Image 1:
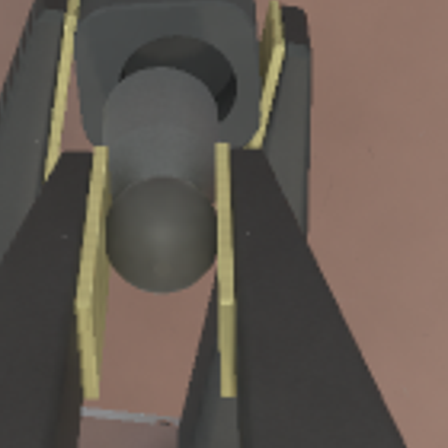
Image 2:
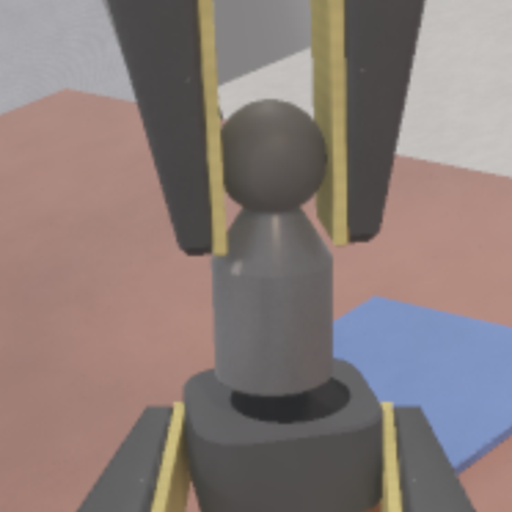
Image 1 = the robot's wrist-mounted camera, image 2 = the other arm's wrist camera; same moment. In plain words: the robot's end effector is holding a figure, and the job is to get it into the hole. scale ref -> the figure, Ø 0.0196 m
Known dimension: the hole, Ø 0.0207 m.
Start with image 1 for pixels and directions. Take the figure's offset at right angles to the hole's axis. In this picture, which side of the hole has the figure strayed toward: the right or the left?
It has strayed toward the left.

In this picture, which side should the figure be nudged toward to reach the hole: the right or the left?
It should be nudged toward the right.

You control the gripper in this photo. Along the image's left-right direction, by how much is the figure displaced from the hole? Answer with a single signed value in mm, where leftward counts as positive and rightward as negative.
+2.8 mm

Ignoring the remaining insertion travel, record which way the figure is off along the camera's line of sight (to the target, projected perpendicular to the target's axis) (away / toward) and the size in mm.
Away, 2.5 mm

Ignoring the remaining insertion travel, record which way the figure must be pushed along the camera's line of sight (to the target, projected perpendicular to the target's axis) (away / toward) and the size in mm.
Toward, 2.5 mm

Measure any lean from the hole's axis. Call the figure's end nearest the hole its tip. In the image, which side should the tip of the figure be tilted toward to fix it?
Right

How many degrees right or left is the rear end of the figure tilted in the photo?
1.6° right.
